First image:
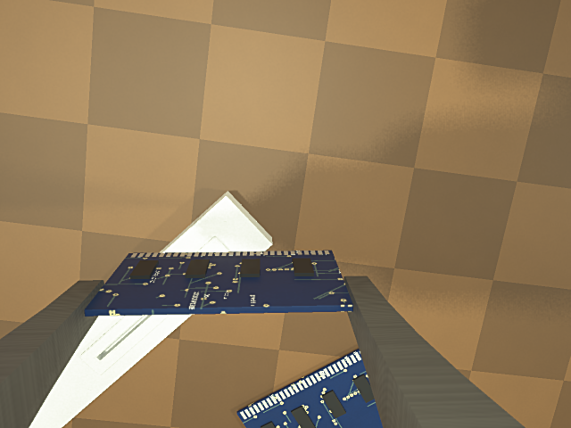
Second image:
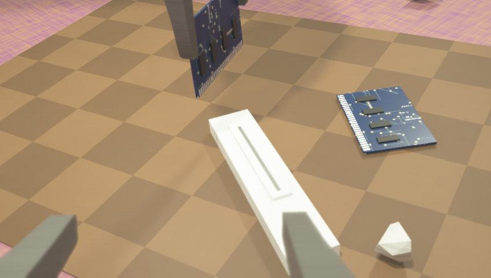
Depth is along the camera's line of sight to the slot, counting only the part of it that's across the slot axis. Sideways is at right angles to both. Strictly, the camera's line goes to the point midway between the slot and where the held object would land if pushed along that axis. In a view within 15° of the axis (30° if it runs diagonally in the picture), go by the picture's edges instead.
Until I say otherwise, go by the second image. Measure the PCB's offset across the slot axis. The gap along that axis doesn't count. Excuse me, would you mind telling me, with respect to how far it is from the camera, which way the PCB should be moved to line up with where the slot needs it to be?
Nearer the camera
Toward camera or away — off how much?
40.4 mm away from the camera.
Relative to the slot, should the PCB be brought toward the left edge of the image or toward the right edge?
It should be brought toward the right edge.
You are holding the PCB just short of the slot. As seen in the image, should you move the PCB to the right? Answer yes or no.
Yes
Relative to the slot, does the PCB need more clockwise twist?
No.
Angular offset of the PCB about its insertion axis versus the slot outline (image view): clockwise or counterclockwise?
clockwise
